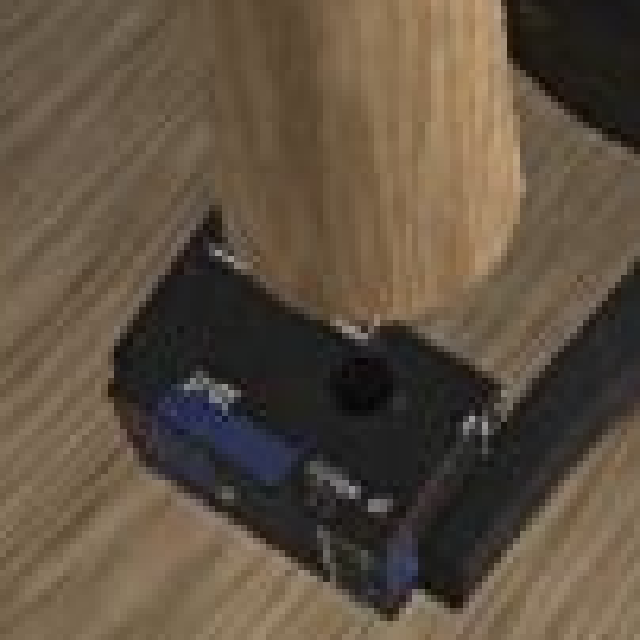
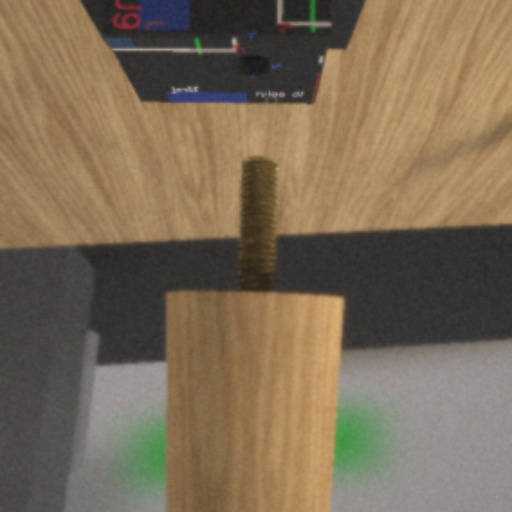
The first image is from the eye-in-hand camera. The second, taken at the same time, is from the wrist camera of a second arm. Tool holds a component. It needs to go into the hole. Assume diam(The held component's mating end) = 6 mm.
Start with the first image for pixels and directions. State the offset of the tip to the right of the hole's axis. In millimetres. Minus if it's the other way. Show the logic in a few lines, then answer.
Tip at [384, 294], hole at [362, 385]
Gap along the axis ≈ 18.2 mm
Pushed straight in, it lands at [390, 372]
Its miss has a component of 29.8 px to the right
Scale that way ≈ 9.67 px/mm
Offset = 29.8 / 9.67 = 3.1 mm
Final answer: 3.1
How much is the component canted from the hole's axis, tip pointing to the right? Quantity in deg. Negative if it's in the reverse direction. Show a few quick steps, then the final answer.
Tip at [384, 294]
30 mm back along its center line: [361, 119]
If it were straight, that would be at [370, 118]
The difference has a component of 9.2 px to the left
At about 13.17 px/mm, that's 9.2 / 13.17 = 0.7 mm
Its rear end leans asin(0.7 / 30) = 1° that way, so its tip points to the right
Final answer: 1
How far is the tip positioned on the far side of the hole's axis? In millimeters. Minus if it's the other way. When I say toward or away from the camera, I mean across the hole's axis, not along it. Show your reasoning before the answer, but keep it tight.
The first image: tip at [384, 294], hole at [362, 385]
The second image: tip at [260, 161], hole at [251, 65]
Let g be the gap along the axis, d the offset away from the first image's camera, and s the offset to the right in the first image
s ≈ 3.1 mm
In the first image it looks 8.1 mm out along the axis: 0.39 g + 0.92 d - 0.02 s = 8.1
In the second image it looks 14.2 mm out along the axis: 0.86 g - 0.39 d - 0.34 s = 14.2
Solving: g = 18.3 mm, d = 1.1 mm
Final answer: 1.1
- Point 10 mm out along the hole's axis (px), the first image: [357, 344]
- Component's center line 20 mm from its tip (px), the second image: [255, 295]
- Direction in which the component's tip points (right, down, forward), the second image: [0.03, -0.97, 0.25]
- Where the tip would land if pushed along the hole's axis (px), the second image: [261, 56]
